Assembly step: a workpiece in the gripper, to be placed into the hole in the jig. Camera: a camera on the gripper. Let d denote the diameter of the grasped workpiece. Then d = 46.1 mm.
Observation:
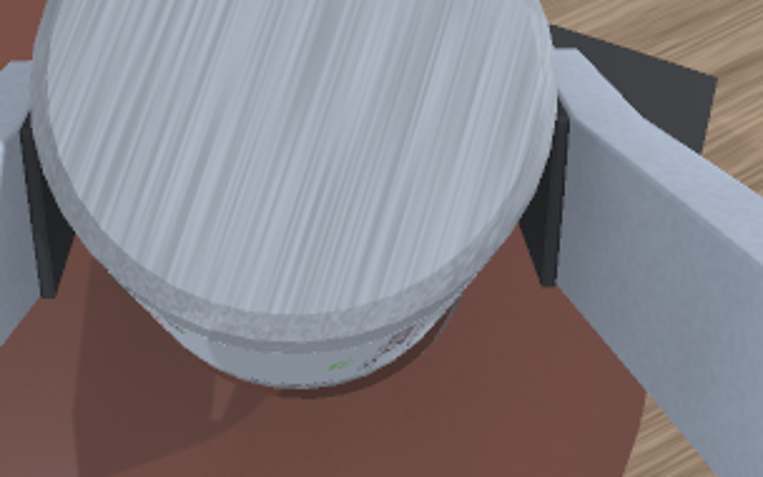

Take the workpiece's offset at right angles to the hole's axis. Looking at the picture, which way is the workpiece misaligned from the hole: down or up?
Down
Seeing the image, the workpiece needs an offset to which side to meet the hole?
The right
